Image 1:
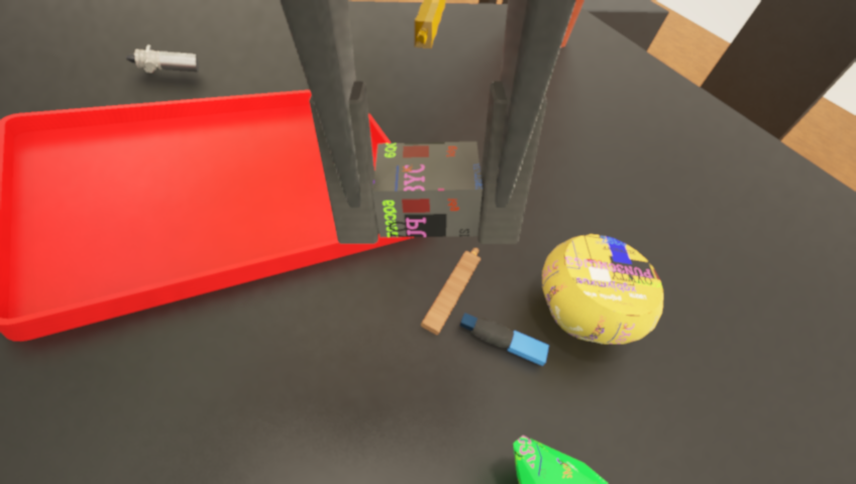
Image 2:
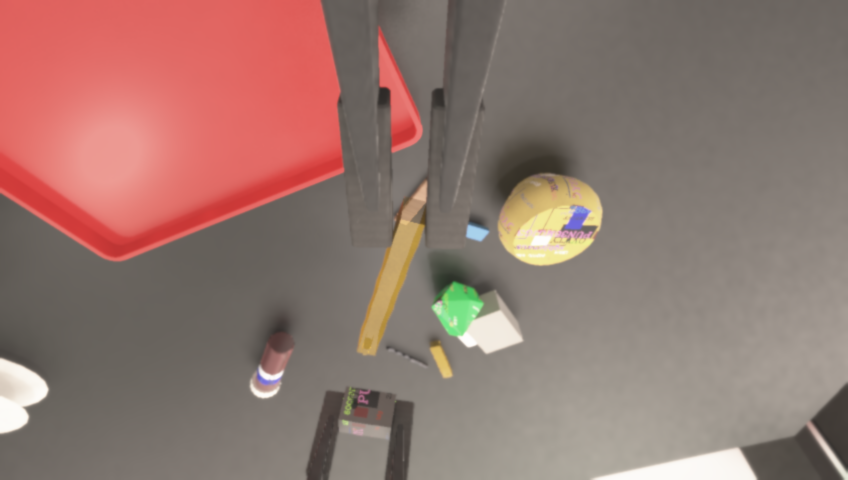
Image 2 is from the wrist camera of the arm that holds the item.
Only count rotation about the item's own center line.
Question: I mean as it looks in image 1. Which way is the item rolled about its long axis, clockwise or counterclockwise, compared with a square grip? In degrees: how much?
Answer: 4 deg counterclockwise
